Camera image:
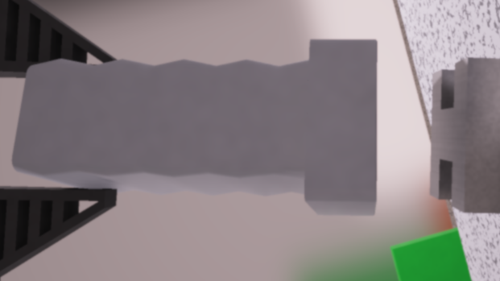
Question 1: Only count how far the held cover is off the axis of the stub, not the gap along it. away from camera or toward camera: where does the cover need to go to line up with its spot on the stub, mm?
toward camera, 17.7 mm
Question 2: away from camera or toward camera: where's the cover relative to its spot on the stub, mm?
away from camera, 17.7 mm
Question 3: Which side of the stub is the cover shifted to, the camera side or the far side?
The far side, 17.7 mm.
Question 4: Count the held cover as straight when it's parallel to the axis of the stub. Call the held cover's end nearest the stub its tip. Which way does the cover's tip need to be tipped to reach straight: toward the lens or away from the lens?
Away from the lens, by 6°.
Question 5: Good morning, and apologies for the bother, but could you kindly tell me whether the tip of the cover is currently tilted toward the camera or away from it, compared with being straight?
Toward
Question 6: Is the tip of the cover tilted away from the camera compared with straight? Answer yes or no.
no
